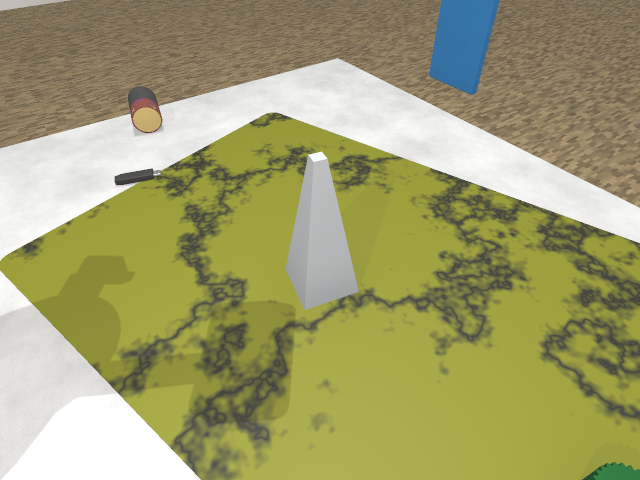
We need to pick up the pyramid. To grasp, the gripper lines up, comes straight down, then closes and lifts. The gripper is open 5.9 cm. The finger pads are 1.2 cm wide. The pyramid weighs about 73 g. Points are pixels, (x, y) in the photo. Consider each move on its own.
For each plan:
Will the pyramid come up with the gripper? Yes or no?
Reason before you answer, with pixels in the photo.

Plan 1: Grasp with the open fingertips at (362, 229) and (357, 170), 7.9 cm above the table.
Way in: clear.
Between the pads: nothing. They close 0.8 cm to the side of it.
Answer: No

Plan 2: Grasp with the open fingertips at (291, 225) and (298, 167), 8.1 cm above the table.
Way in: clear.
The fingers overlap it by 1.0 cm from their tips.
They meet a corner or a slope.
That's too steep for friction to hold.
Answer: No

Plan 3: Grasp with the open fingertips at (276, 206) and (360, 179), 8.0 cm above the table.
Way in: clear.
The fingers overlap it by 2.8 cm from their tips.
Width at the pads: 1.7 cm
Once gripped, the pads press on it about 10° from head-on.
Weight: about 73 g
Center of mass: (320, 249), 0.3 cm horizontally from the middle of where it's gripped
The pads can hold that.
Answer: Yes
